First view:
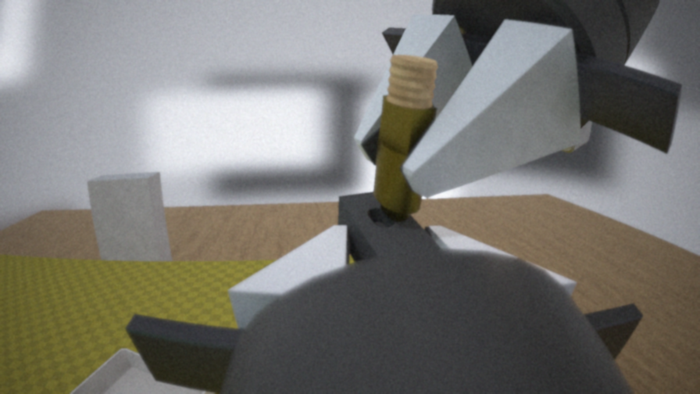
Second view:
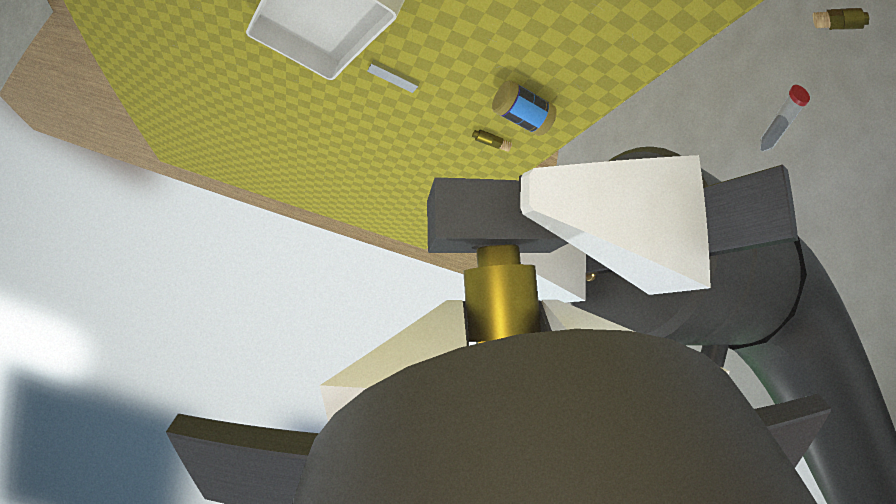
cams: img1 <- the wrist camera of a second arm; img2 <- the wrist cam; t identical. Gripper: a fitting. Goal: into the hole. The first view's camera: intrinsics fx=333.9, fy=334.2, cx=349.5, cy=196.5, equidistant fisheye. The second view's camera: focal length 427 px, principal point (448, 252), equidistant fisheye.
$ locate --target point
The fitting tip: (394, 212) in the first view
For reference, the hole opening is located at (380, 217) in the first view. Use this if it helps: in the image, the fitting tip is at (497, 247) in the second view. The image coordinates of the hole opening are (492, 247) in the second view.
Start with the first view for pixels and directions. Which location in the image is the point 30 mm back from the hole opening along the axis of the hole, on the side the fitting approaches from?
(389, 129)

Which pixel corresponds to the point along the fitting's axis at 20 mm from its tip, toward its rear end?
(402, 157)

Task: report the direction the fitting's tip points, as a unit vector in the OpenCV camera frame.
[-0.05, 0.85, 0.53]

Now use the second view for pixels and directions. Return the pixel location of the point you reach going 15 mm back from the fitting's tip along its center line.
(502, 303)

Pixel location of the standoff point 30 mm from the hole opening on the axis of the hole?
(497, 356)

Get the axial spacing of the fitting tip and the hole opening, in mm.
1

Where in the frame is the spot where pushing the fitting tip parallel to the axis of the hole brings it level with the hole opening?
(497, 243)

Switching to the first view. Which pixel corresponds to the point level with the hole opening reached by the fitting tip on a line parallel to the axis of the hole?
(393, 215)

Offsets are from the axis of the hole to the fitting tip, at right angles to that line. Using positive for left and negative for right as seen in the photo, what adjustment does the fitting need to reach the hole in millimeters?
+4 mm

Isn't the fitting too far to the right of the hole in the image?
Yes

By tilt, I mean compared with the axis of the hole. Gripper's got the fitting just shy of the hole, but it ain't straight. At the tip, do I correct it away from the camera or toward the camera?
Toward

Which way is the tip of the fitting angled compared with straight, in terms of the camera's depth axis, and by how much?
Away from the camera, 1.9°

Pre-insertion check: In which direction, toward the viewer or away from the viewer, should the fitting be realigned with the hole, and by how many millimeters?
Toward the viewer, 2 mm

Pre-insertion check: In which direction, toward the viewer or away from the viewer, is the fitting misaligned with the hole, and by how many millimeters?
Away from the viewer, 2 mm

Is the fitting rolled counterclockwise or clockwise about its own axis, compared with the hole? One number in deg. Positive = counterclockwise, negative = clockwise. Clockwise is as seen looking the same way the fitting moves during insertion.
+7.9
